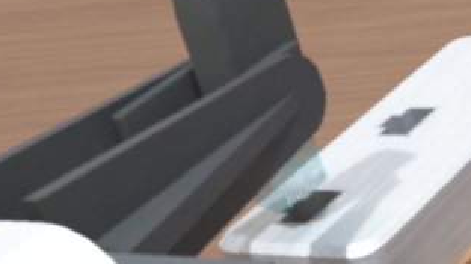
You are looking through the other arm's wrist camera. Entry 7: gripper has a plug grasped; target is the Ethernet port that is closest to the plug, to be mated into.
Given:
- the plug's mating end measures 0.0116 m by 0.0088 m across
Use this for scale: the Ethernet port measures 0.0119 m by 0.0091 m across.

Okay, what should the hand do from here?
Swing the plug's tail end 7 deg further from the camera, pivoting on its leading end. Turn it 11 deg anticlockwise, as seen from its tail end. Shift the plug 2.3 mm to the right and 2.1 mm further from the camera. Then push it straight in.

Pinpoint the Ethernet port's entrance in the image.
(311, 206)

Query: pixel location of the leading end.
(292, 193)

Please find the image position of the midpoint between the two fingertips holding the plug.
(271, 80)

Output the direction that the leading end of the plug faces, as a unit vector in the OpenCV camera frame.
[0.17, 0.85, 0.51]

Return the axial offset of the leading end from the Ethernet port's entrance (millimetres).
4.6

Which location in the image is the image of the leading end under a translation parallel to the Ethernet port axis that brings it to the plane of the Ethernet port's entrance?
(300, 215)
